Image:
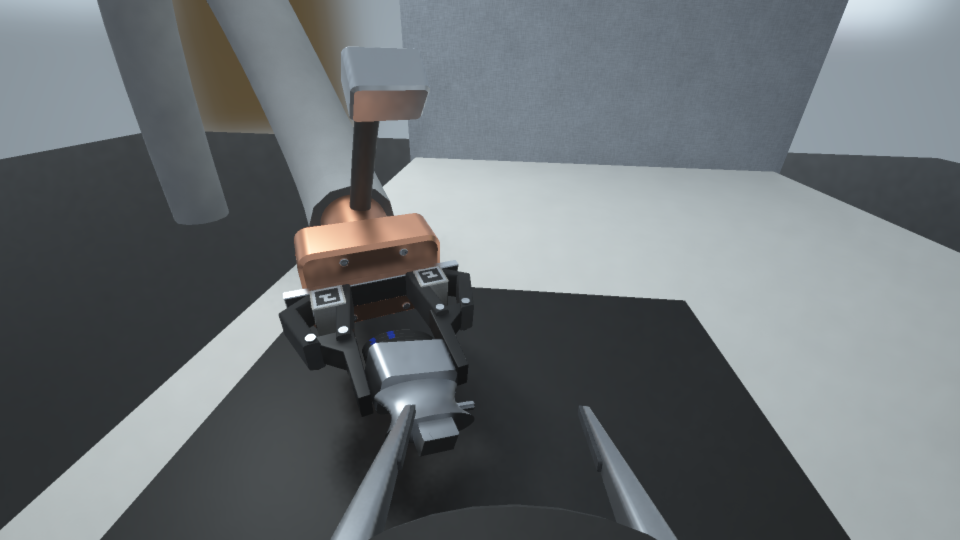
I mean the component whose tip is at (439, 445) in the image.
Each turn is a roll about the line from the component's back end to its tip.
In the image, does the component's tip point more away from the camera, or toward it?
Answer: Toward
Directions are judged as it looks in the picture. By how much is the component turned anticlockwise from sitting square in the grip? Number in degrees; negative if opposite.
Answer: -15
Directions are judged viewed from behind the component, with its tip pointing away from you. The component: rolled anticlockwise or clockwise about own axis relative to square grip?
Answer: Anticlockwise
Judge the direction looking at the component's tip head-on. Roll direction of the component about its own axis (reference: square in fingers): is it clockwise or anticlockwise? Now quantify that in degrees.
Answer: Clockwise, 15°
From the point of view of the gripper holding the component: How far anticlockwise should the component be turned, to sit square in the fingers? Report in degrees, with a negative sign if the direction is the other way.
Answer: -15
